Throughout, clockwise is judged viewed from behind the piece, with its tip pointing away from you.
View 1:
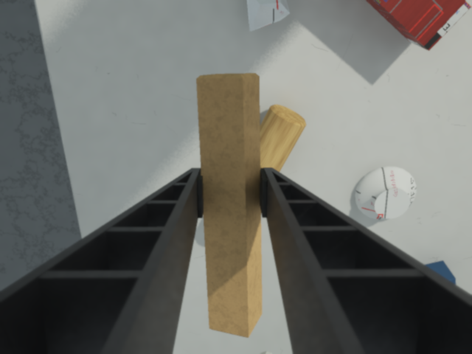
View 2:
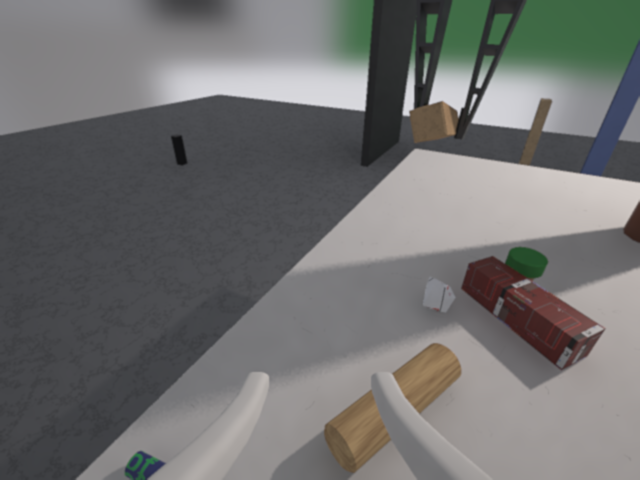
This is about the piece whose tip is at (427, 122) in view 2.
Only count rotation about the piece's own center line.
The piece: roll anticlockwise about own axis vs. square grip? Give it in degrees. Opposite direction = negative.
-22
